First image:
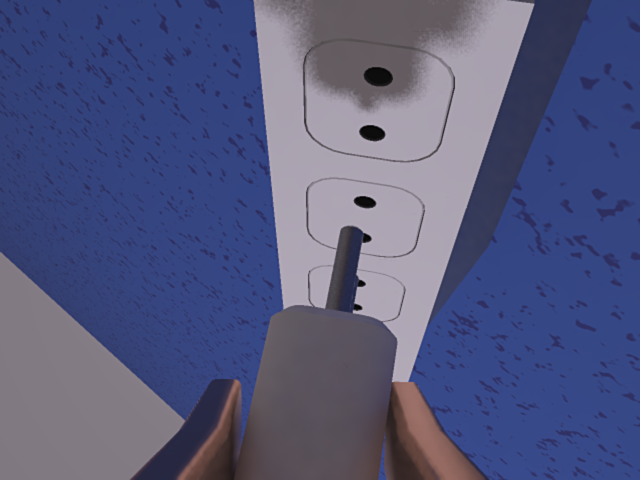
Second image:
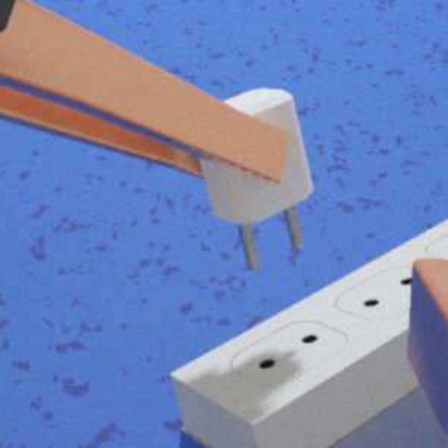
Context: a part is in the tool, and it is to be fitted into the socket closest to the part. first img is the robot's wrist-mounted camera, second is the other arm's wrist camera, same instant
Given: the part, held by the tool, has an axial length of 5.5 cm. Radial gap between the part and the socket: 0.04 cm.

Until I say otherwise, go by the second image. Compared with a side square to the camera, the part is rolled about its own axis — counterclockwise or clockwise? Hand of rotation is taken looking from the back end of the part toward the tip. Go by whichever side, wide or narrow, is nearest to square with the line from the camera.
Counterclockwise
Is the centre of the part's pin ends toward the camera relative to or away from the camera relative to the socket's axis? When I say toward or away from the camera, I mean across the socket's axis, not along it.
Away
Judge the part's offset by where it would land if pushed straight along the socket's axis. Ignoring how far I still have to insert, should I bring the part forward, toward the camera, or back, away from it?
I should bring it forward.
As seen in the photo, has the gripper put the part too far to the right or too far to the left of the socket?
It has put it too far to the right.
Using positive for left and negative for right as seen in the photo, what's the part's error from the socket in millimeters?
-4 mm
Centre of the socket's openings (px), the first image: (375, 106)
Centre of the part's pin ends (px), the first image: (350, 253)
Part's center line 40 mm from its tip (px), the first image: (313, 455)
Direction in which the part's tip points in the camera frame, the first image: [0.18, -0.87, 0.47]
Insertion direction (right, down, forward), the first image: [0.18, -0.87, 0.47]
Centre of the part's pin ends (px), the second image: (276, 257)
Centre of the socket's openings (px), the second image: (288, 351)
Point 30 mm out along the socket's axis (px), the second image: (269, 271)
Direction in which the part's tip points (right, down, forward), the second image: [0.23, 0.95, 0.20]
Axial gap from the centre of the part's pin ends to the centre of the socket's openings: 33 mm
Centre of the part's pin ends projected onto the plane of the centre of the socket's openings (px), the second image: (297, 345)
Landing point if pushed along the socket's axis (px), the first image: (375, 119)
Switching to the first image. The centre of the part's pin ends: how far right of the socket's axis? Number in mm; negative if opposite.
1
